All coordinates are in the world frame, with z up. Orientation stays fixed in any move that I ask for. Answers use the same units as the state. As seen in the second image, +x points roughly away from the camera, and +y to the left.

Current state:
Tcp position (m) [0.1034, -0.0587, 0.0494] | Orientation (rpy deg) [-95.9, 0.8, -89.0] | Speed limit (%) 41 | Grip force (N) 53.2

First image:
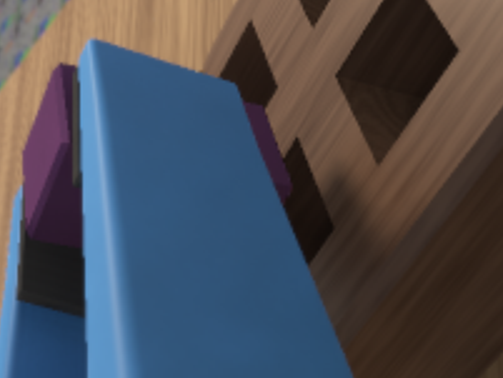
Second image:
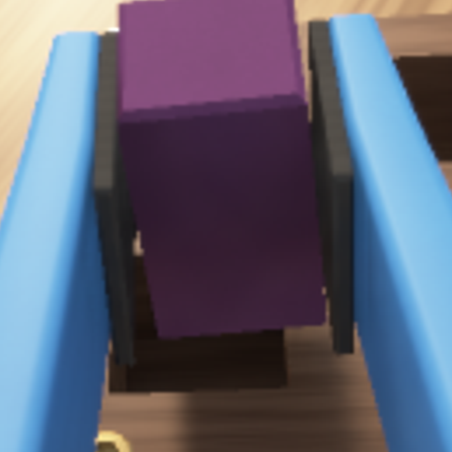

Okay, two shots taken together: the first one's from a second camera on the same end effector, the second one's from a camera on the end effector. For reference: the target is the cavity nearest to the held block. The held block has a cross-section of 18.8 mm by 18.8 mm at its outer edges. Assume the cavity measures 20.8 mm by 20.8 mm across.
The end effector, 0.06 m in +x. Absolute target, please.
[0.1634, -0.0587, 0.0494]
